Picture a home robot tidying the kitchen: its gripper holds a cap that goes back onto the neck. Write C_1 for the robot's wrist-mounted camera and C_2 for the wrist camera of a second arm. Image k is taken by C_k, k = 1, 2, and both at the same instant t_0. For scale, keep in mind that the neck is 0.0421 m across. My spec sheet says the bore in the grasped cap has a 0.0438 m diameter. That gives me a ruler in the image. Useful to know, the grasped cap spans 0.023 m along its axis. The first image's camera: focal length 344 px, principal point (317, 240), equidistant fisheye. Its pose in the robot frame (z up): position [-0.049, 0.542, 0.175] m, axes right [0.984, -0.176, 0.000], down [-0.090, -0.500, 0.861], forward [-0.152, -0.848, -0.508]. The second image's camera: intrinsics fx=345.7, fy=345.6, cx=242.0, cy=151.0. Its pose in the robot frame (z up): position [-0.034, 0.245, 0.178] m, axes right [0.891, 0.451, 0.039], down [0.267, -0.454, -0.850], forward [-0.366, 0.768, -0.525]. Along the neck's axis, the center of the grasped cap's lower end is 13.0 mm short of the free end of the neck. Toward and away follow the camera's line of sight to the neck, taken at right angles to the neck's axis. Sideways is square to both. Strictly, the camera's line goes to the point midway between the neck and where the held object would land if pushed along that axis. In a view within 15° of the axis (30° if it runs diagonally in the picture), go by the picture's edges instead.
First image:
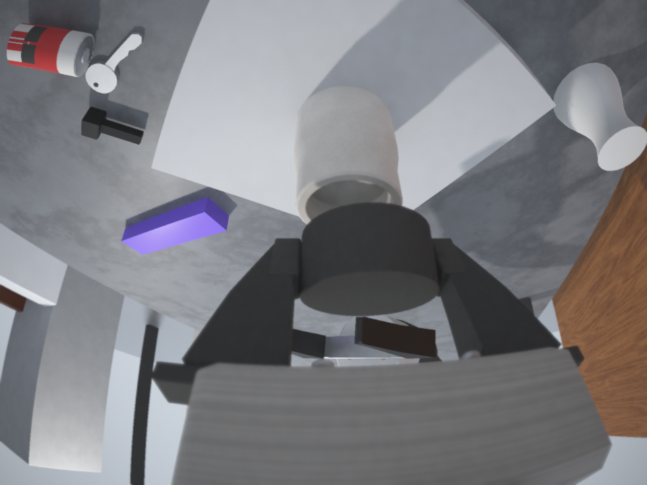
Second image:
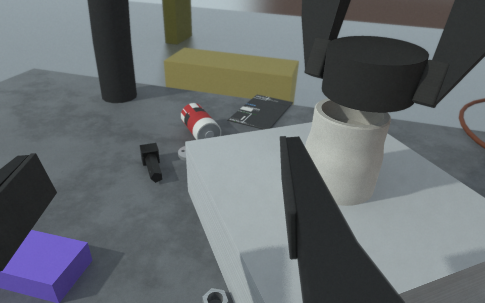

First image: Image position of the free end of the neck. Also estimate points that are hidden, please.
(349, 208)
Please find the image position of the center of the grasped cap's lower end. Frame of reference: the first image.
(366, 238)
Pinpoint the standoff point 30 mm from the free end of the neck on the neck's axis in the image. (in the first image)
(353, 279)
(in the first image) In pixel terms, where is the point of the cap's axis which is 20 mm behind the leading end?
(369, 288)
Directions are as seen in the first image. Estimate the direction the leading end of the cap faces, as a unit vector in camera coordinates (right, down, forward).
[0.01, -0.88, 0.47]
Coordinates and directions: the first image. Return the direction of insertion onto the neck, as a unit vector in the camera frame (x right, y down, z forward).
[0.00, -0.86, 0.51]
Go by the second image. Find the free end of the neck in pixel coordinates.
(352, 111)
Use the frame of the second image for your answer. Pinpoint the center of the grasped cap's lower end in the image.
(367, 92)
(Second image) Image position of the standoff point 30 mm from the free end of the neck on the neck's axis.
(364, 58)
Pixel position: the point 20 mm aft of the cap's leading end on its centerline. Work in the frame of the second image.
(374, 55)
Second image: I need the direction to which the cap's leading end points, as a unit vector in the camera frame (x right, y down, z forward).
[0.00, 0.83, 0.55]
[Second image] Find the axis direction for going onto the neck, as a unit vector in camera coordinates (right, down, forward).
[-0.04, 0.85, 0.52]
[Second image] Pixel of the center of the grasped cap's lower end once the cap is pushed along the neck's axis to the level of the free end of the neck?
(361, 114)
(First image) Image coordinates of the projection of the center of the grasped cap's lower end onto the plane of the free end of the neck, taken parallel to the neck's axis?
(363, 209)
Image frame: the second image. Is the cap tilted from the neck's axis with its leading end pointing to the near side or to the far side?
Far side
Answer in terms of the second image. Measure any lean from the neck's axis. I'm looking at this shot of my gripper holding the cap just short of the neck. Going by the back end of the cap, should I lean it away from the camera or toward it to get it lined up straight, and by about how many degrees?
Away from the camera, 2°
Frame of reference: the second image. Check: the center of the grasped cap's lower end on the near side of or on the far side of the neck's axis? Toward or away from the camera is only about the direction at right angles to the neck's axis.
Near side
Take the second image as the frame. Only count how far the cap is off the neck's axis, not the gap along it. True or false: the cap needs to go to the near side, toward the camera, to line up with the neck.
False
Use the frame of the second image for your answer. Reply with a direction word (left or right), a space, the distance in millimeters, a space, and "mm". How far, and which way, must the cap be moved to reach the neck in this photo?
left 5.3 mm
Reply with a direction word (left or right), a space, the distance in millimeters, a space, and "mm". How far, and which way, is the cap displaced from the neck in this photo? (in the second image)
right 5.3 mm
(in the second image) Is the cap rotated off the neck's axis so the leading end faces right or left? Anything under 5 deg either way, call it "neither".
neither
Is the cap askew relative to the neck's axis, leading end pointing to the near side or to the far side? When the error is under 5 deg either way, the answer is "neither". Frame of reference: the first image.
neither
